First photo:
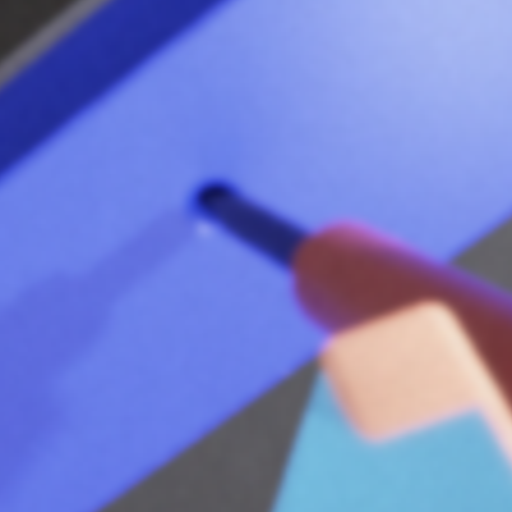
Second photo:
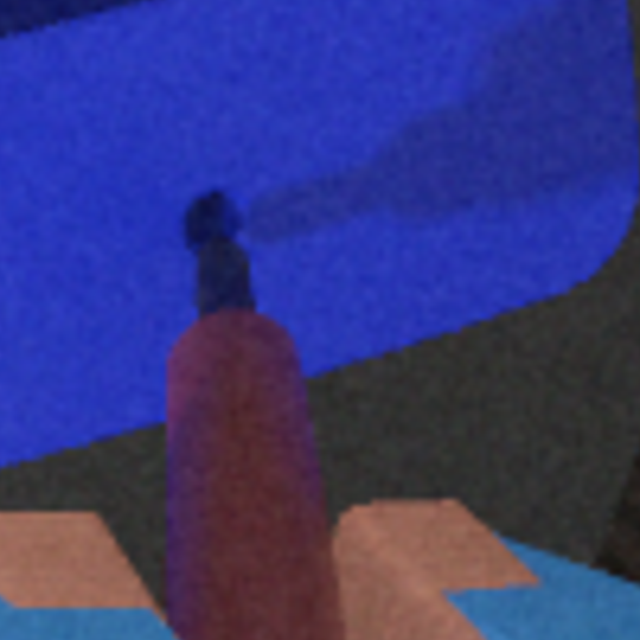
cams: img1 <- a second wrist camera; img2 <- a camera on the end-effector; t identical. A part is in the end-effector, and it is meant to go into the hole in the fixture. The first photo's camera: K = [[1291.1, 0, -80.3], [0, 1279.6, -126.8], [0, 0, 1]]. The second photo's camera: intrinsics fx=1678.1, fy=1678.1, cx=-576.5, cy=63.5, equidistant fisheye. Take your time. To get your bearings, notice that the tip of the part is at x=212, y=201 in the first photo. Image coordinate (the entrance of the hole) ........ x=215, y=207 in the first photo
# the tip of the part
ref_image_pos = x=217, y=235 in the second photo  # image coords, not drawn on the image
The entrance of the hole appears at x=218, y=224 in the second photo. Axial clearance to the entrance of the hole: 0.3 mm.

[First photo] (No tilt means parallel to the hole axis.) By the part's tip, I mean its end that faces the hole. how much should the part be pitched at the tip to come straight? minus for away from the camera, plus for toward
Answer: +7°
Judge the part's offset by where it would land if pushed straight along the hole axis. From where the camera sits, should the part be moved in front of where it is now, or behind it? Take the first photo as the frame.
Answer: behind
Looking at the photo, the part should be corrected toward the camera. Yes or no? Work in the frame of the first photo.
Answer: No
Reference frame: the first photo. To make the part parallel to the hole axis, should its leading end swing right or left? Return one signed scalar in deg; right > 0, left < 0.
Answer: 18
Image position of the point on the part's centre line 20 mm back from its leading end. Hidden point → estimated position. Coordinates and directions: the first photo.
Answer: x=297, y=250
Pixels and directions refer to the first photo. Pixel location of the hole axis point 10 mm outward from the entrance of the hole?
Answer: x=229, y=250
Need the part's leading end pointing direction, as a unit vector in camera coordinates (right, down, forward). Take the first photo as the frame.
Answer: [-0.17, 0.02, 0.99]
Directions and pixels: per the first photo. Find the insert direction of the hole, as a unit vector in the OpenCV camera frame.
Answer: [0.08, -0.19, 0.98]
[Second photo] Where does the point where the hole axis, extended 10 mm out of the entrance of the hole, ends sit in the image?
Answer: x=261, y=258
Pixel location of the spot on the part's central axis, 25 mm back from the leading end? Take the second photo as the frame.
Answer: x=231, y=352
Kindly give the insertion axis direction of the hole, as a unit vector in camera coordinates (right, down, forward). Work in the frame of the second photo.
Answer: [0.08, -0.19, 0.98]
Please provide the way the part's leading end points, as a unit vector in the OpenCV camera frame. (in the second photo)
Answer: [0.39, -0.24, 0.89]
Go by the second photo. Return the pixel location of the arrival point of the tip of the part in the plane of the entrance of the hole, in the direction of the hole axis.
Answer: x=216, y=234
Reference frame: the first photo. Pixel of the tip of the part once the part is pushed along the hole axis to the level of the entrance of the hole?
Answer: x=212, y=199
